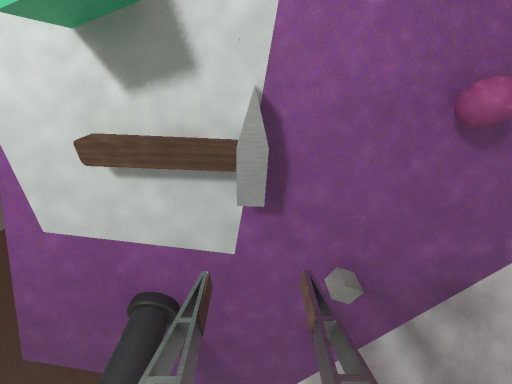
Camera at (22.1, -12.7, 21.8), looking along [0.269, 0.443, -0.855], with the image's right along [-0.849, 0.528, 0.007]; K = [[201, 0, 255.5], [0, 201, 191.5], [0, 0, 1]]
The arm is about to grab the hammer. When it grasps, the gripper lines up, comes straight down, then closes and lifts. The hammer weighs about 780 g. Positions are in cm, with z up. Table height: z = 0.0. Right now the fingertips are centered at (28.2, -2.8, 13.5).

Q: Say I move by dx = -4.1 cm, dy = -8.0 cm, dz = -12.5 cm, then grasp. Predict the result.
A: It swings in the fingers, since they grip too far from its center of mass.
